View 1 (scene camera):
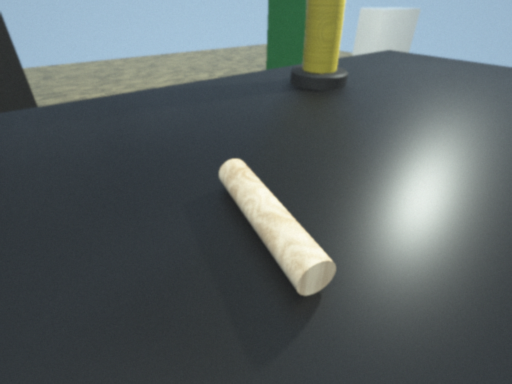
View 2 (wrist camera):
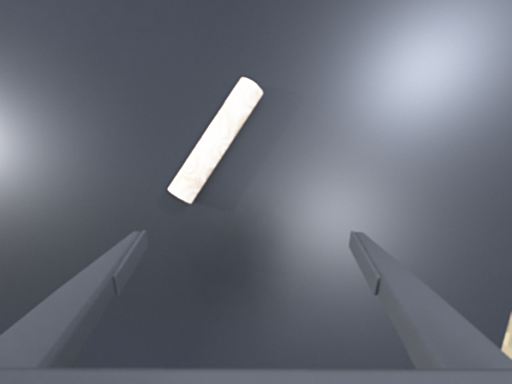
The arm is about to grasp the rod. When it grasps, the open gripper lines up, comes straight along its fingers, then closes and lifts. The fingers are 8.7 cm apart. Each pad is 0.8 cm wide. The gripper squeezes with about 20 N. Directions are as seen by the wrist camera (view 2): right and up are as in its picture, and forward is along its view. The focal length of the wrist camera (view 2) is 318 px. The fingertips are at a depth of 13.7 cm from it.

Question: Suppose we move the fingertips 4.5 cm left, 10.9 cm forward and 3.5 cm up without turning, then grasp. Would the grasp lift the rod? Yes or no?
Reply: No

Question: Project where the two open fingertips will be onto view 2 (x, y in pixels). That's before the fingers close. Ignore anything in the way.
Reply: (136, 172) and (249, 172)

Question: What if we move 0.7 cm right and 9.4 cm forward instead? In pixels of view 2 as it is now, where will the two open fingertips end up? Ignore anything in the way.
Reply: (201, 219) and (321, 219)

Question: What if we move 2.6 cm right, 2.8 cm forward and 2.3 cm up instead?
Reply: (216, 186) and (383, 187)

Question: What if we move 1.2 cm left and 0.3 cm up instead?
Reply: (119, 230) and (321, 231)

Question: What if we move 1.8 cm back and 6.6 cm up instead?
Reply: (130, 68) and (363, 69)
